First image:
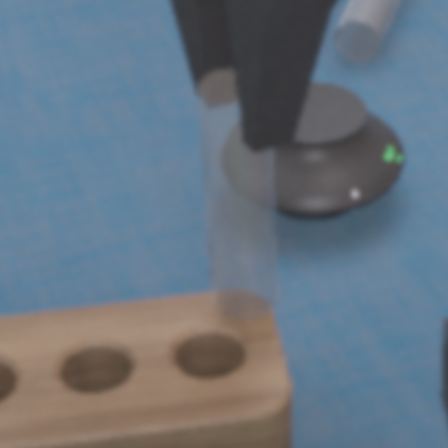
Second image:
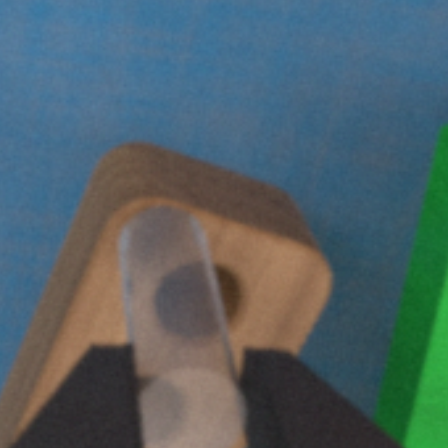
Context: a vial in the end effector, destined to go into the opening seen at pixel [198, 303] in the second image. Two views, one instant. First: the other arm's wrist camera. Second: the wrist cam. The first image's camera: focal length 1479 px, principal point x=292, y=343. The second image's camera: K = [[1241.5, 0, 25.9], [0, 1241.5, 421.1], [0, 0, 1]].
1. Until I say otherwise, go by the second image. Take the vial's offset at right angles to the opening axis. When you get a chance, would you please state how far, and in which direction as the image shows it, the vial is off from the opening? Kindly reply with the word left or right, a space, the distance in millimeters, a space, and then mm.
left 2.4 mm

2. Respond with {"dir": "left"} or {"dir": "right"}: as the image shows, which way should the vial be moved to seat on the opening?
{"dir": "right"}

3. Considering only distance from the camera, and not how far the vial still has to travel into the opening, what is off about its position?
It is too close to the camera

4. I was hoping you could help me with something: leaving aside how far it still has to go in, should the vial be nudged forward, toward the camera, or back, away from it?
back

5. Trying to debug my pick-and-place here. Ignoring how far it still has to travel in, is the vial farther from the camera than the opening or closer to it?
Closer

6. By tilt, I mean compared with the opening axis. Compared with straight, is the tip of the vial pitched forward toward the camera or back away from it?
The tip is pitched back away from the camera.

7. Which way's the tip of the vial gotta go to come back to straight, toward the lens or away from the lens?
Toward

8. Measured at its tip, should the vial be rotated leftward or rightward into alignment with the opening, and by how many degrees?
Leftward, 2.3°

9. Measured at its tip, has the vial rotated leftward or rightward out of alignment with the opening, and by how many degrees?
Rightward, 2.3°
